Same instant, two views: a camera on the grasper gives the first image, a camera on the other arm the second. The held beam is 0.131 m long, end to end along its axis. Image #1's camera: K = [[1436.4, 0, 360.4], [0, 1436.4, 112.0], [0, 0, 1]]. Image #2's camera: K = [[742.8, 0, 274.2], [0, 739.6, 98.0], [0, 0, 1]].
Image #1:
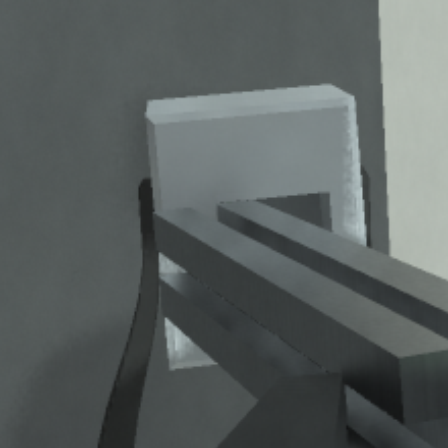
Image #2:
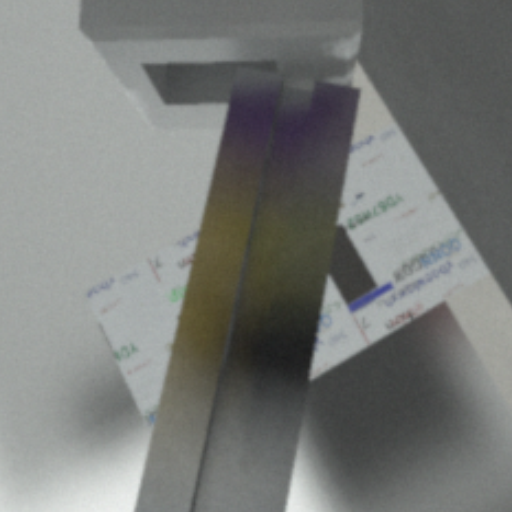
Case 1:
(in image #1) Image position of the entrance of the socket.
[279, 251]
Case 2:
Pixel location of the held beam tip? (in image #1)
[207, 256]
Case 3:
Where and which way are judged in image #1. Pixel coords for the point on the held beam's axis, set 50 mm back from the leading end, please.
[280, 301]
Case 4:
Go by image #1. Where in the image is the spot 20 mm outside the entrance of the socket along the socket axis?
[288, 269]
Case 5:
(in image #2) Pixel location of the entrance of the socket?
[216, 84]
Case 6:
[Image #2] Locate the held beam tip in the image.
[299, 97]
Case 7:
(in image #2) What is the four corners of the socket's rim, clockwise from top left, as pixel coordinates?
[140, 63], [276, 60], [281, 102], [164, 105]
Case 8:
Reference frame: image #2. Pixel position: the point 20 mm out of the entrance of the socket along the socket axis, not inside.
[214, 199]
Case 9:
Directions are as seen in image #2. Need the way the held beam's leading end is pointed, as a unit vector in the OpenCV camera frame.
[0.20, -0.93, 0.30]
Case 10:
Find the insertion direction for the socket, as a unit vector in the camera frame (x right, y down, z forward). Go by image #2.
[-0.01, -0.95, 0.32]
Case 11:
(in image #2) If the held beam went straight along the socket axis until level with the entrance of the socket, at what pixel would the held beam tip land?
[299, 84]
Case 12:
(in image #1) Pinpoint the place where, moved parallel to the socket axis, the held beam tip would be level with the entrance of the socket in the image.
[207, 254]
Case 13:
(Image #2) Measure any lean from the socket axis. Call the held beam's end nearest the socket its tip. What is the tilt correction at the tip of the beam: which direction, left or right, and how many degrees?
Left, 12°
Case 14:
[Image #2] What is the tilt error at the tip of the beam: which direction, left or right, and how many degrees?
Right, 12°
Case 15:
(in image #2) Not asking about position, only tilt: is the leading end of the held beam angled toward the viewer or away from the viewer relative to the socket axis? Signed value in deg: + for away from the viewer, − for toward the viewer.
-1
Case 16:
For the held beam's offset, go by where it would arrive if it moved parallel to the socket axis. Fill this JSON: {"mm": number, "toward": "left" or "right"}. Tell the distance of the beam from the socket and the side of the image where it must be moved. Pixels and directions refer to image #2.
{"mm": 14, "toward": "left"}
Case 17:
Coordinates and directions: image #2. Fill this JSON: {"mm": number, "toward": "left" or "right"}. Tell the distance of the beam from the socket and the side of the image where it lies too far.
{"mm": 14, "toward": "right"}
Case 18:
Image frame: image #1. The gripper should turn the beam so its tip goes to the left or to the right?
So the tip goes to the right.
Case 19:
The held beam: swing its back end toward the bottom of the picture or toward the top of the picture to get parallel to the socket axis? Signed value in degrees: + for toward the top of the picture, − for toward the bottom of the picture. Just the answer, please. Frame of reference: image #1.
-1
